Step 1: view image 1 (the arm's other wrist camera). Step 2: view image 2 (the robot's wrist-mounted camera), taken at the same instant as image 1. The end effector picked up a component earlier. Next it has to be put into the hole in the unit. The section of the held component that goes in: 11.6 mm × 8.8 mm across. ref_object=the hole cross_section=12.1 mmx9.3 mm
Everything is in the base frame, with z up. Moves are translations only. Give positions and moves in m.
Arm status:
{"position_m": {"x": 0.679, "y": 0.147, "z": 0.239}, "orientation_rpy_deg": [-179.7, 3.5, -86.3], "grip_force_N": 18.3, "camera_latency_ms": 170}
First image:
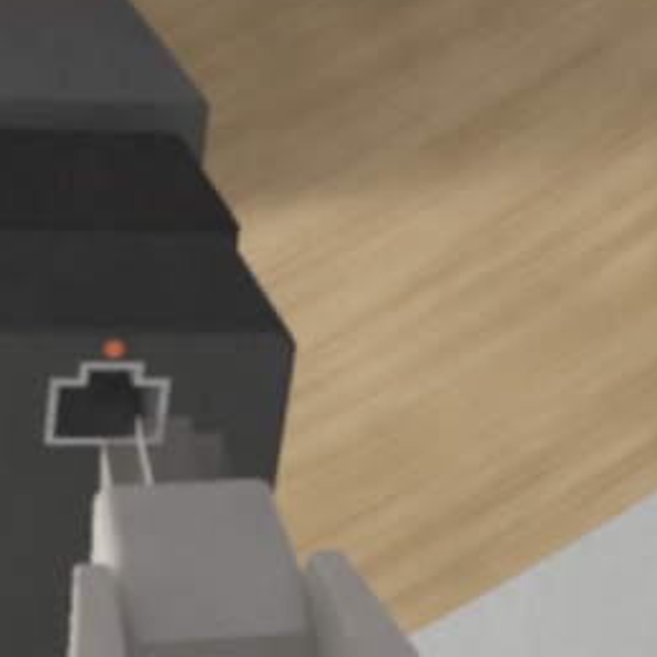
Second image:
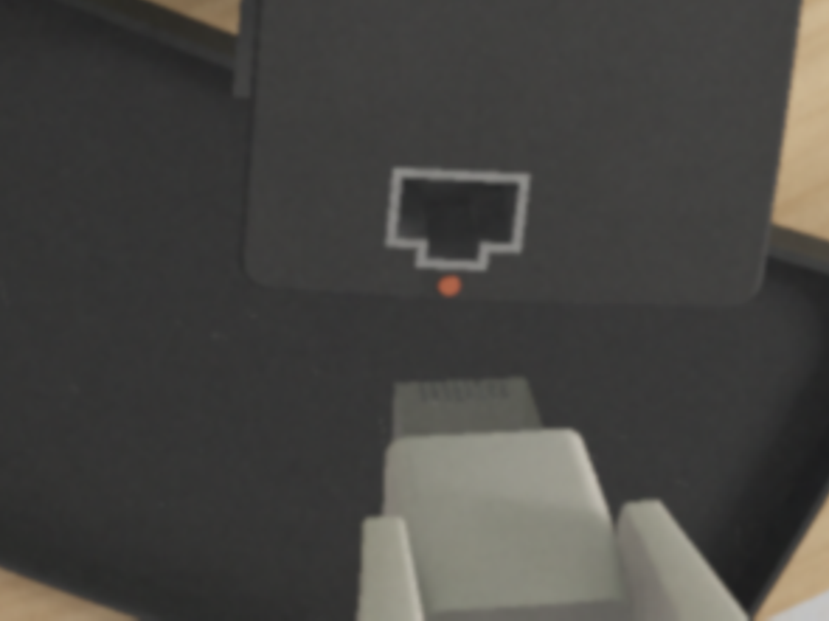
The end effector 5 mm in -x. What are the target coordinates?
{"x": 0.674, "y": 0.147, "z": 0.239}

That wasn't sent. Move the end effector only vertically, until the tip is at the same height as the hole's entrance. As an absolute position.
{"x": 0.679, "y": 0.147, "z": 0.212}
